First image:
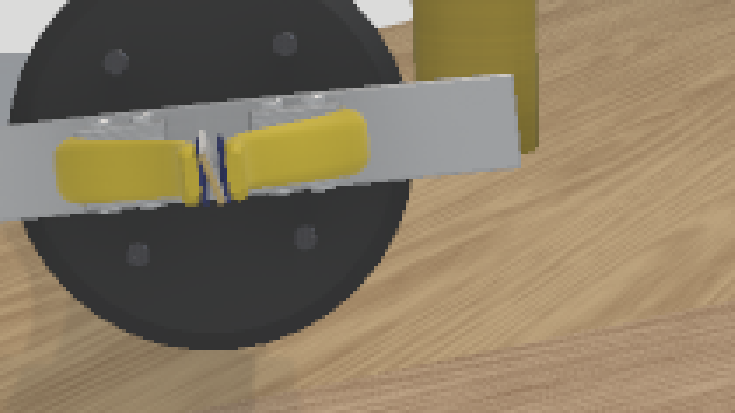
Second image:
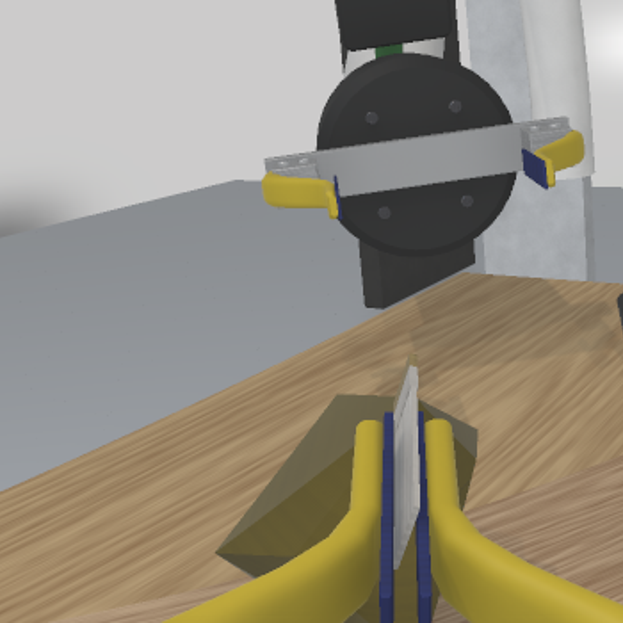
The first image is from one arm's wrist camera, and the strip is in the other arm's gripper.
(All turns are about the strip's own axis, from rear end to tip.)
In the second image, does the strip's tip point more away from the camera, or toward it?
Away

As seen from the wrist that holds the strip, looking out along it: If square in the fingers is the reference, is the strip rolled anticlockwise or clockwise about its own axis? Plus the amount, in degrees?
Clockwise, 16.4 degrees

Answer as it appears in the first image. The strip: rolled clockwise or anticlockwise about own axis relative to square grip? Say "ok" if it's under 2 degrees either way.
Anticlockwise
